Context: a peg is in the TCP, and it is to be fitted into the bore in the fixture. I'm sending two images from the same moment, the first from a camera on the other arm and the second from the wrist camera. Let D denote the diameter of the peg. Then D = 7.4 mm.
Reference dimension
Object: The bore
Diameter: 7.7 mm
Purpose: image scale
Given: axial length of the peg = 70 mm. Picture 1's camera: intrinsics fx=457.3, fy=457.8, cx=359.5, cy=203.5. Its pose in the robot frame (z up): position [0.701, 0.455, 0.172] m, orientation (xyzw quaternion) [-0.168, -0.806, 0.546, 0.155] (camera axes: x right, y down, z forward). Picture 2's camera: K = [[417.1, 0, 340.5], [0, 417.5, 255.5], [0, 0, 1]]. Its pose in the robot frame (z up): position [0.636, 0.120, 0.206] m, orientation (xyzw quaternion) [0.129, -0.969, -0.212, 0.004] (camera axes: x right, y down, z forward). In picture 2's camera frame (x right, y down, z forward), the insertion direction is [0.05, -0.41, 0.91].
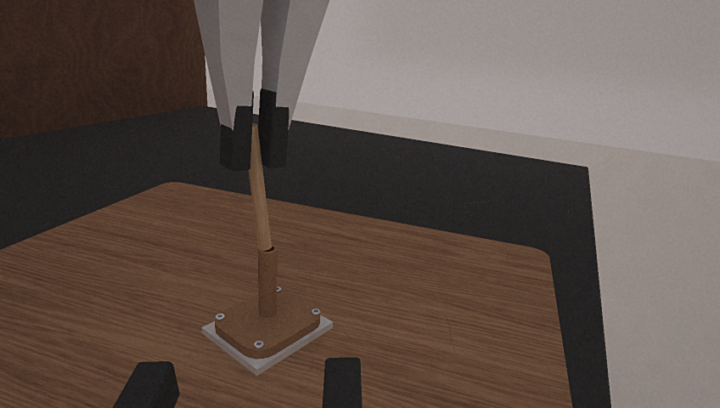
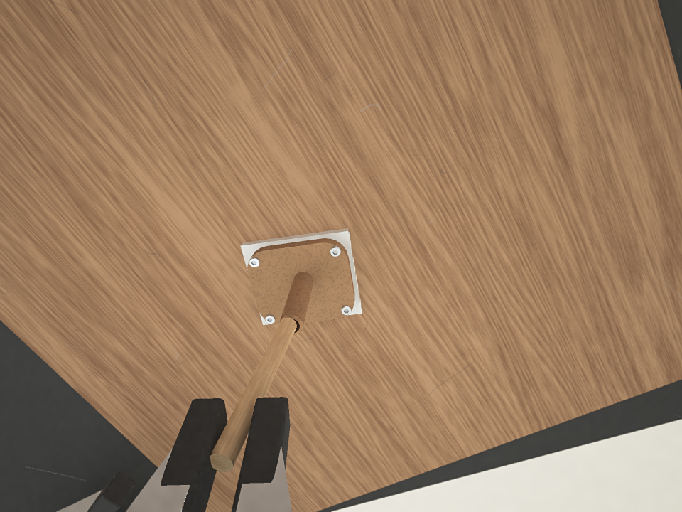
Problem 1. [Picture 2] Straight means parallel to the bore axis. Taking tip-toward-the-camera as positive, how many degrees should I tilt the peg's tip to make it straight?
-2.1 degrees
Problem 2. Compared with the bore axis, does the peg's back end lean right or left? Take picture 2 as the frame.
left
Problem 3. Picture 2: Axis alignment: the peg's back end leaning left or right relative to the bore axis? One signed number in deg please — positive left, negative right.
6.2
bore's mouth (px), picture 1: (267, 248)
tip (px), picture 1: (264, 247)
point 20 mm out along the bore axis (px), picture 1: (267, 215)
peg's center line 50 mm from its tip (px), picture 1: (254, 163)
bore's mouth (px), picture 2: (291, 326)
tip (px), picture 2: (288, 324)
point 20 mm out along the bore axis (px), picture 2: (283, 354)
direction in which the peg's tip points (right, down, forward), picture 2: [0.16, -0.41, 0.90]
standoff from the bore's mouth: 0.6 mm
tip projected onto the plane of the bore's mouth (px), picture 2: (288, 323)
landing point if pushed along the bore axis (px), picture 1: (264, 248)
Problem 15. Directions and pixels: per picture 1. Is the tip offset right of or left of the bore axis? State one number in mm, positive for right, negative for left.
-1.4
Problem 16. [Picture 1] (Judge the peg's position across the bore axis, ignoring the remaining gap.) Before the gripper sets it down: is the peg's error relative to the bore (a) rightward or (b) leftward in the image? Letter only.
b
